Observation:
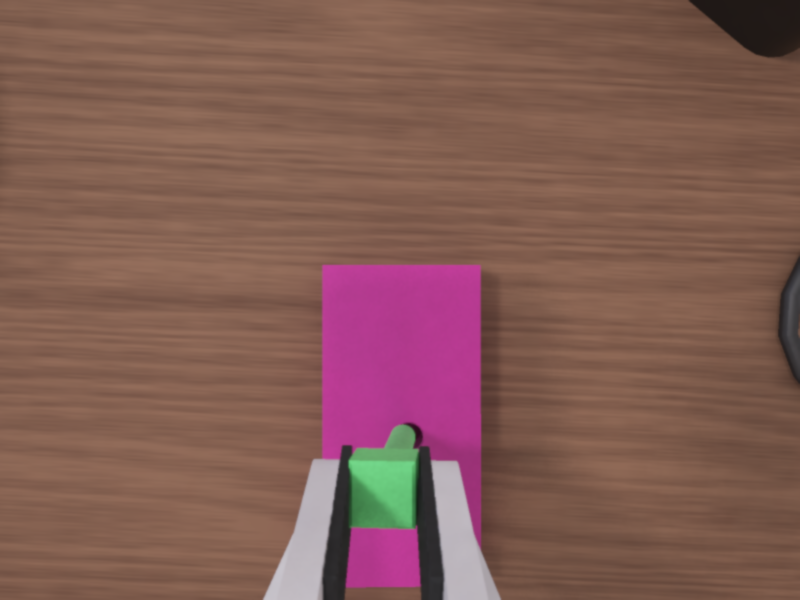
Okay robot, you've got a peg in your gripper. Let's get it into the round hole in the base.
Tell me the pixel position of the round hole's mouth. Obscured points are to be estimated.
(409, 437)

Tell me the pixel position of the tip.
(402, 436)

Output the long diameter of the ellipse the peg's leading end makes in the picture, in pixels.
25

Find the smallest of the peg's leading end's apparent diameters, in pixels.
24

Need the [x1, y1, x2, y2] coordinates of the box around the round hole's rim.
[395, 423, 422, 450]

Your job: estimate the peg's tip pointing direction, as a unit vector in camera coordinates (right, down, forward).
[0.08, 0.01, 1.00]

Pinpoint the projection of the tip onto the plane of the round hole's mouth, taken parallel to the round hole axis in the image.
(402, 435)

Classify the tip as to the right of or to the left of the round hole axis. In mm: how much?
1 mm left

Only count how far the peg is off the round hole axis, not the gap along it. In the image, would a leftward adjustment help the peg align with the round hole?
No

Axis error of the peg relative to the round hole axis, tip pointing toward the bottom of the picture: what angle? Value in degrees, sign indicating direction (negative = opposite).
0.0

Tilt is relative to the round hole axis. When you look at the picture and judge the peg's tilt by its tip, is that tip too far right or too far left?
The tip is too far right.
